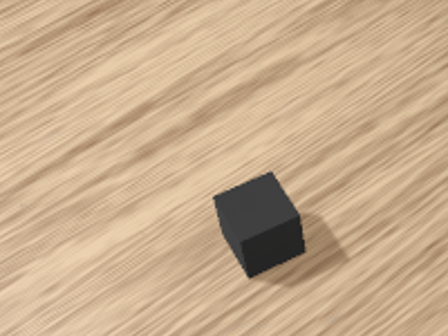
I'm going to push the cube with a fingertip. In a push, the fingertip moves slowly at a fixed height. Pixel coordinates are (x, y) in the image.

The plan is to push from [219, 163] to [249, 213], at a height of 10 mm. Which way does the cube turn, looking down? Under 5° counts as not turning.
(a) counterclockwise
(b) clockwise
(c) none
c
